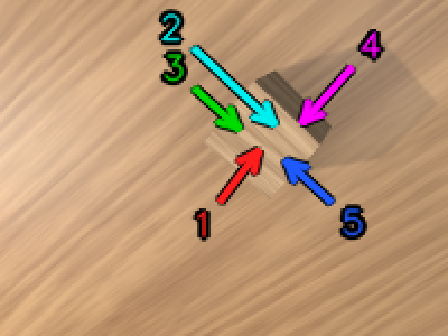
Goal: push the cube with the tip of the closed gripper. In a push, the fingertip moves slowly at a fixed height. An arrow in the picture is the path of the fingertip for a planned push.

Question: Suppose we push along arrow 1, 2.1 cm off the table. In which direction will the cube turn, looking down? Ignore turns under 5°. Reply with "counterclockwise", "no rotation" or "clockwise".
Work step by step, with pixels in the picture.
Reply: The push goes from (221, 200) to (257, 151).
In the picture, it goes mostly up.
The center of mass is at (272, 133). Projected to the push's height, it's at (269, 136).
The push's line passes through the center of mass.
Pushing up, through the center of mass, slides it with almost no turn.
Answer: no rotation
